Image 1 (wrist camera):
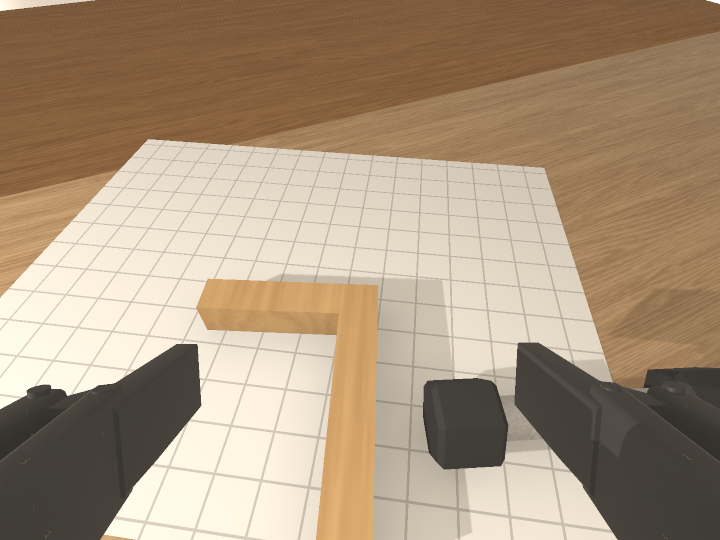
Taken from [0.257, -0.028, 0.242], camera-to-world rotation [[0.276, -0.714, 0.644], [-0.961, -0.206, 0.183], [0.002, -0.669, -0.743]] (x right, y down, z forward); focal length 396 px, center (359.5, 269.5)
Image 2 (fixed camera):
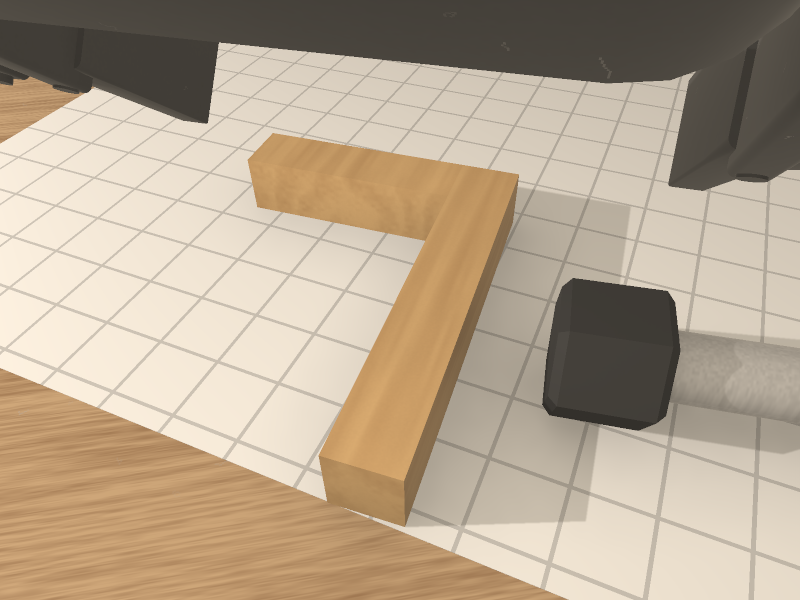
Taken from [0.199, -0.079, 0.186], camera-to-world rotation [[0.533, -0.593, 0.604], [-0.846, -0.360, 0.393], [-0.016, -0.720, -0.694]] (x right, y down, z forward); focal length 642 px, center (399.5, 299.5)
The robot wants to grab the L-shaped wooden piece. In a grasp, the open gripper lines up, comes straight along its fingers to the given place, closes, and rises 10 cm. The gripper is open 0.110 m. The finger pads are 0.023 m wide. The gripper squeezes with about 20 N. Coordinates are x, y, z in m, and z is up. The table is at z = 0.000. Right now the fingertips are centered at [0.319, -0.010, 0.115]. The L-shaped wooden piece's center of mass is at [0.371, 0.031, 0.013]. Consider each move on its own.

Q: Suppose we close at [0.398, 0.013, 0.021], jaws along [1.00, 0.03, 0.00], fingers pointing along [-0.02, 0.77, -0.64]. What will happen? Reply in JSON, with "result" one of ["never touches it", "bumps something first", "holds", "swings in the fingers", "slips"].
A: {"result": "bumps something first"}

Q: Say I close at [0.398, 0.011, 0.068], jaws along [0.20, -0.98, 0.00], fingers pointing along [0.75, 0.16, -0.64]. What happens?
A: The fingers miss it, and close on air.

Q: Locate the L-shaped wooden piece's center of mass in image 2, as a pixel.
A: [403, 257]

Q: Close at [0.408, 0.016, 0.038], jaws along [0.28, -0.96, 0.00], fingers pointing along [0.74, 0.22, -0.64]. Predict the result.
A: The fingers miss it, and close on air.
